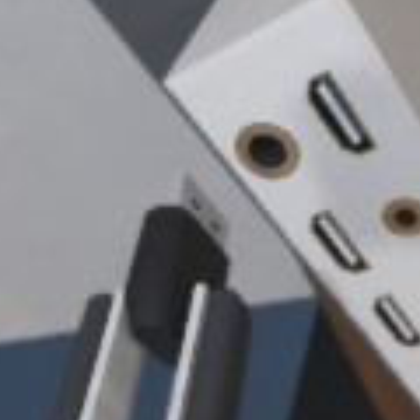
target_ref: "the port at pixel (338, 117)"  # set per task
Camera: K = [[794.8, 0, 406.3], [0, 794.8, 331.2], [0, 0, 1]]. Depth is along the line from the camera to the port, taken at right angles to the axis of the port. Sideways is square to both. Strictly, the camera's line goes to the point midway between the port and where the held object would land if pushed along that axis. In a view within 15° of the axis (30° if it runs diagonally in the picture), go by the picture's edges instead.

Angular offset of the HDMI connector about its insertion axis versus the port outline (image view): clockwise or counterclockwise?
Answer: clockwise

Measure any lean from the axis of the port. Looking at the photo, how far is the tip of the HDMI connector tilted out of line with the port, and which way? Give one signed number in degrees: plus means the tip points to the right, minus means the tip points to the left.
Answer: -9°

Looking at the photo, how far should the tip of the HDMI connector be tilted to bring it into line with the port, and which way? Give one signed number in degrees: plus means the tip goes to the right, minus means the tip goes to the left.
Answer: 9°

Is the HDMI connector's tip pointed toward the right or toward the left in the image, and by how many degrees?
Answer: Toward the left, 9°

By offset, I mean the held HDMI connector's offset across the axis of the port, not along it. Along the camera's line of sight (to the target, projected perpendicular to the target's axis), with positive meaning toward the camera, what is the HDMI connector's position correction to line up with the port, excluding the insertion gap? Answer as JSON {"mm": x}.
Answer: {"mm": 26.6}

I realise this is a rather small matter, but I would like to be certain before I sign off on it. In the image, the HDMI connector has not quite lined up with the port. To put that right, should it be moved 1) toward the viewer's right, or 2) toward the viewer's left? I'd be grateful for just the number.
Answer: 1

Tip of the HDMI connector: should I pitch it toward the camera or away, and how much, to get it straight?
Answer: Away, 7°

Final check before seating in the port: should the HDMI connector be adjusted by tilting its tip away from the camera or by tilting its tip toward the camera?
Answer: It should be adjusted by tilting its tip 7° away from the camera.
